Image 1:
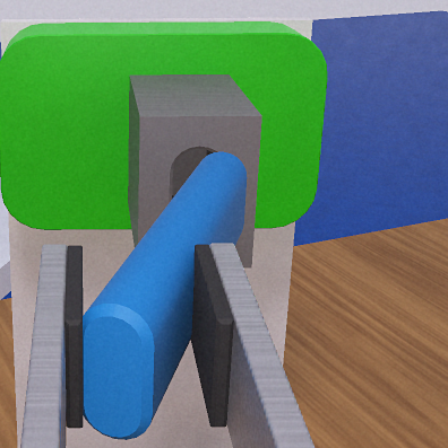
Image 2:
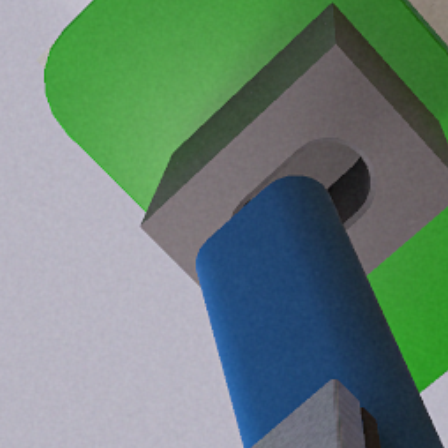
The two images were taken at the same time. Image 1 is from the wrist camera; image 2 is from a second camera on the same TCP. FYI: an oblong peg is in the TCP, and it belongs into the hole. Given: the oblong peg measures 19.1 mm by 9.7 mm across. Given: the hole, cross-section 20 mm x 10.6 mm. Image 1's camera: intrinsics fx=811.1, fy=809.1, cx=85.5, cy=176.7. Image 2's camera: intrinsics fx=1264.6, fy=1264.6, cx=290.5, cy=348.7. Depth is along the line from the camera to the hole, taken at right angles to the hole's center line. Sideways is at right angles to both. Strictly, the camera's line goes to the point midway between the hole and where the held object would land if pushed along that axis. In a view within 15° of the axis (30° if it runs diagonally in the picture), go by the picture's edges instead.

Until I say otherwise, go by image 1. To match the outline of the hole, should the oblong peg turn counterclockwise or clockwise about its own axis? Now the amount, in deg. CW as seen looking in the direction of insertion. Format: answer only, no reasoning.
0 degrees
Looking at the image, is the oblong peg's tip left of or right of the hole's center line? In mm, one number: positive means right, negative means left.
4.4
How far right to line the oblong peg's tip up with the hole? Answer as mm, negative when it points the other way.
-4.4
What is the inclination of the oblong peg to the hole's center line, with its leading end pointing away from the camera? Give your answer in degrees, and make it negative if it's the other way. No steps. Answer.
9
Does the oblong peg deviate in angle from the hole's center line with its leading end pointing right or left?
right
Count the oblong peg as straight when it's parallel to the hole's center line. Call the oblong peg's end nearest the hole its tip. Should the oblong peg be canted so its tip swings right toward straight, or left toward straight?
Left
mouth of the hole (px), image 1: [197, 194]
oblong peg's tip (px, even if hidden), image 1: [221, 196]
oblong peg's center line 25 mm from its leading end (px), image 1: [193, 243]
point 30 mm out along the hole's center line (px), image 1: [220, 254]
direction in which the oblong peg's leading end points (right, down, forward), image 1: [0.34, -0.30, 0.89]
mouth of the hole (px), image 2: [302, 208]
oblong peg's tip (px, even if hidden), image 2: [261, 231]
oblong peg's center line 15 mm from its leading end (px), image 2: [286, 302]
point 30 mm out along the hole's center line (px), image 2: [298, 286]
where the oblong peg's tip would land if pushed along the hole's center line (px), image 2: [265, 207]
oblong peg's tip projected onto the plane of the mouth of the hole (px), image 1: [213, 179]
